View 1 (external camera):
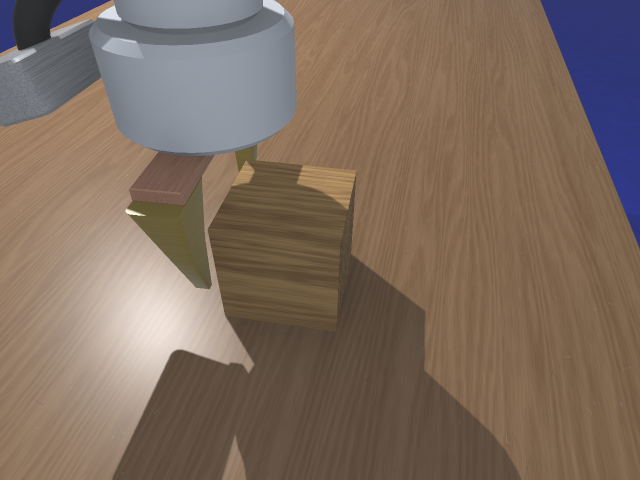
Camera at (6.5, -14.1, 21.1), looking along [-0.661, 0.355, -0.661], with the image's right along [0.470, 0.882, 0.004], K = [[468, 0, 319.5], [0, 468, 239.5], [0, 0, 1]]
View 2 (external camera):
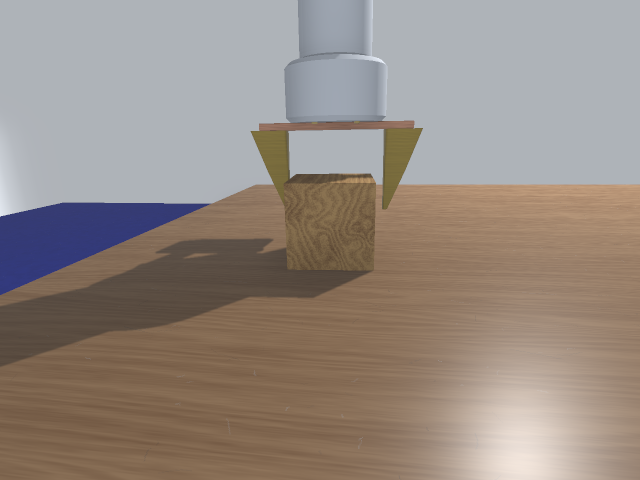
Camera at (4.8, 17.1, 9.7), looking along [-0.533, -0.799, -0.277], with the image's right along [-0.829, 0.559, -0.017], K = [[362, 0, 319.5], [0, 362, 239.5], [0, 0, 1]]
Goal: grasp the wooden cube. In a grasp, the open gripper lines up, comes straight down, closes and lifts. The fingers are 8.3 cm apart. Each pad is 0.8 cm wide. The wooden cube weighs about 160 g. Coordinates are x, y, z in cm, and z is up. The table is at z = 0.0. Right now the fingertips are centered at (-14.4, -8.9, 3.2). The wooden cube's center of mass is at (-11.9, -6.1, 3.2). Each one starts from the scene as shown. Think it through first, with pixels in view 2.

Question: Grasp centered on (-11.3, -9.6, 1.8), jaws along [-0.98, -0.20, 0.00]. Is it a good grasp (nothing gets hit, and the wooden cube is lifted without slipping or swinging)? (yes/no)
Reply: Open fingertips: (265, 238) and (334, 220)
Their height above the table: 1.8 cm
Way in: clear.
The fingers overlap it by 4.7 cm from their tips.
They meet a corner or a slope.
That's too steep for friction to hold.
Answer: no

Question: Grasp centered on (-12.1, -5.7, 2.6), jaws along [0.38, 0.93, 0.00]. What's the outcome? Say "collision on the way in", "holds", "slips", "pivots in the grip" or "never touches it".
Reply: Open fingertips: (325, 215) and (351, 240)
Their height above the table: 2.6 cm
Way in: clear.
The fingers overlap it by 3.9 cm from their tips.
Width at the pads: 6.9 cm
Once gripped, the pads press on it about 15° from head-on.
Weight: about 160 g
Center of mass: (331, 218), 0.4 cm horizontally from the middle of where it's gripped
The pads can hold that.
Answer: holds

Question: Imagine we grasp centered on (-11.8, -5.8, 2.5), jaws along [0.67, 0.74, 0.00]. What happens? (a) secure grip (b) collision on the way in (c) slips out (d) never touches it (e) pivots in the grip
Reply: Open fingertips: (326, 241) and (338, 216)
Their height above the table: 2.5 cm
Way in: clear.
The fingers overlap it by 3.9 cm from their tips.
Width at the pads: 6.5 cm
Once gripped, the pads press on it head-on.
Weight: about 160 g
Center of mass: (331, 218), 0.2 cm horizontally from the middle of where it's gripped
The pads can hold that.
Answer: a
